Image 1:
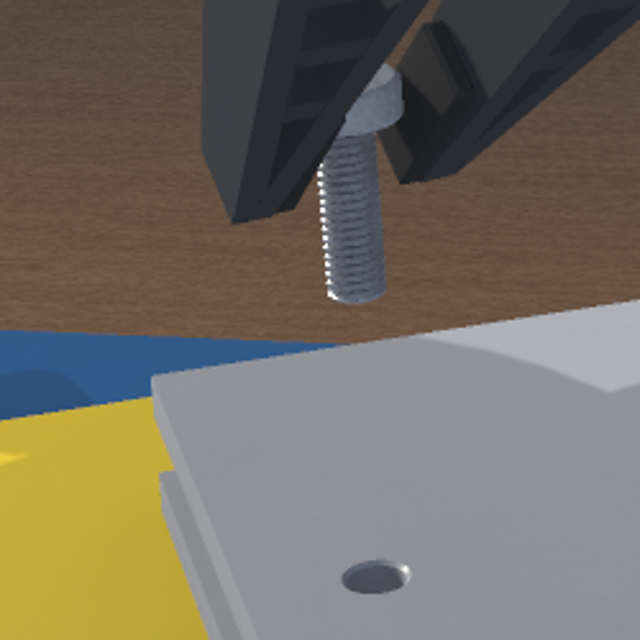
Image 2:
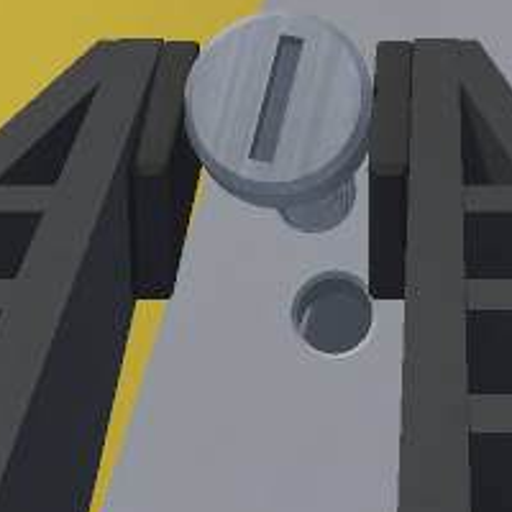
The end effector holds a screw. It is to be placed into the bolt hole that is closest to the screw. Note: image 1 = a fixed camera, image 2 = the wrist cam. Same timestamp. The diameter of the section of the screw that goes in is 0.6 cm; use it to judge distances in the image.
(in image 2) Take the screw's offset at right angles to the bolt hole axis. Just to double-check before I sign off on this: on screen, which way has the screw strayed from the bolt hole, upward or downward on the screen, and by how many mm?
Upward, 0.8 mm

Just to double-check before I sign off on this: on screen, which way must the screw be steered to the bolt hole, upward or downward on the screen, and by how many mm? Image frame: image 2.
Downward, 0.8 mm

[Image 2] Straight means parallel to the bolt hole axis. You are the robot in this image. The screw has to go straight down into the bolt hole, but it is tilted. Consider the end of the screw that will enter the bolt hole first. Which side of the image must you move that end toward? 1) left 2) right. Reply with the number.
1

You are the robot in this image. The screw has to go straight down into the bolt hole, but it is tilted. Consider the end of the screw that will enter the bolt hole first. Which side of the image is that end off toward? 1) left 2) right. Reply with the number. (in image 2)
2

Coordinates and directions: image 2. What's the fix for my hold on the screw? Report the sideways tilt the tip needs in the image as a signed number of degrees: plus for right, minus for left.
-2.8°

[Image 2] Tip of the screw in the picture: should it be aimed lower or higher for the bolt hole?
lower

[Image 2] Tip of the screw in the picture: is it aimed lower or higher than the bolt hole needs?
higher
